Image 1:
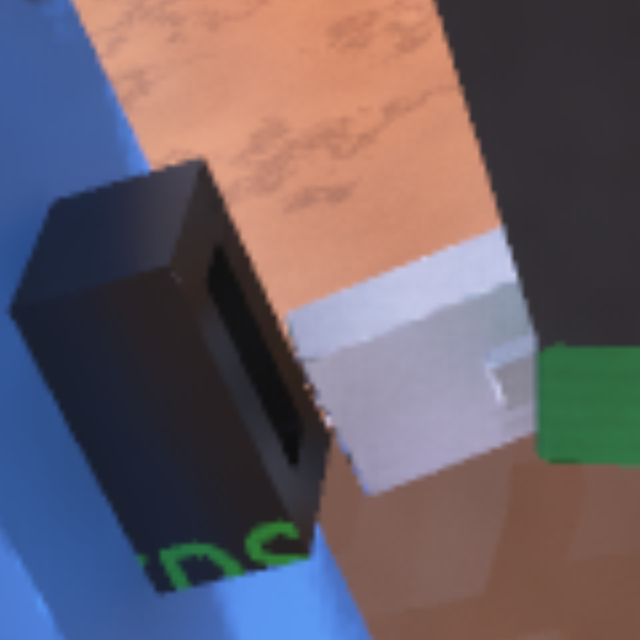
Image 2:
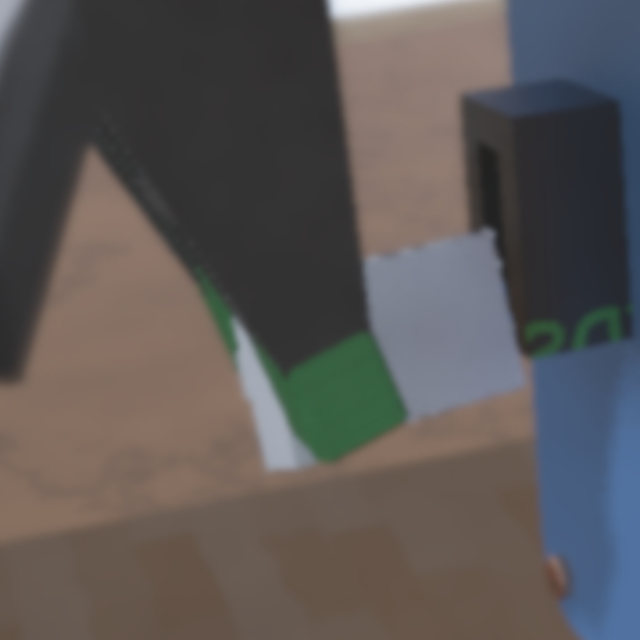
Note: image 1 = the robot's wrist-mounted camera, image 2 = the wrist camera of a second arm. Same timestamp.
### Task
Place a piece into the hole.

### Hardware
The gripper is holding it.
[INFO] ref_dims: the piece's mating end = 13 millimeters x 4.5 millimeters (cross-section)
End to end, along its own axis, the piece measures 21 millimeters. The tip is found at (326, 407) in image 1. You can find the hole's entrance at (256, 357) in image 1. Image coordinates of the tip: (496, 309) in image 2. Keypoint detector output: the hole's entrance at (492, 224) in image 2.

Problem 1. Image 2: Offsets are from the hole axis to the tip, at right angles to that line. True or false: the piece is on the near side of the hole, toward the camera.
True

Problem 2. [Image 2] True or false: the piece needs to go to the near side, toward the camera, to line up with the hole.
False

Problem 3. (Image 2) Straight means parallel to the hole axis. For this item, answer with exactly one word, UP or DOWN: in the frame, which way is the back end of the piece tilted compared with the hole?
DOWN

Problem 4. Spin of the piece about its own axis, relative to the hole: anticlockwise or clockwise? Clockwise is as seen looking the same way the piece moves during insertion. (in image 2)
Anticlockwise

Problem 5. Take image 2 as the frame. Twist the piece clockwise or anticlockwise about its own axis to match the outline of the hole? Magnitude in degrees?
17° clockwise

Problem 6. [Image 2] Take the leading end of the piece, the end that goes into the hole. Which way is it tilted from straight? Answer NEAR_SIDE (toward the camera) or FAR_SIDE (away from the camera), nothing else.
FAR_SIDE

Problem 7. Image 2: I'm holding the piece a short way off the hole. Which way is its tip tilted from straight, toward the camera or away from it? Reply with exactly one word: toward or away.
away

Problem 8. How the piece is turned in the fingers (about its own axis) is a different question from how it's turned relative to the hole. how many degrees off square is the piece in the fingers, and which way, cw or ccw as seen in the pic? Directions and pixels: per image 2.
17° ccw

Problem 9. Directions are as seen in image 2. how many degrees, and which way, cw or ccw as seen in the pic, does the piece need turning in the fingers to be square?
17° cw
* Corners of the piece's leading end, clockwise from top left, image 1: (281, 310), (353, 446), (368, 500), (297, 365)
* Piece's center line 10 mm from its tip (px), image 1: (485, 344)
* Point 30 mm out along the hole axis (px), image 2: (122, 289)
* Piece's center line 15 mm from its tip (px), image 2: (334, 354)
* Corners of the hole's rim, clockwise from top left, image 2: (476, 140), (498, 151), (509, 308), (487, 294)
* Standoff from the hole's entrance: 1.4 mm
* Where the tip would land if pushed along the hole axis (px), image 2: (512, 306)
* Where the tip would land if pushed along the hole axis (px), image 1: (303, 413)

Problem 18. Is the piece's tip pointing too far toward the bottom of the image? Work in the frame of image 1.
Yes

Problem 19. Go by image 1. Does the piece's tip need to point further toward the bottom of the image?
No
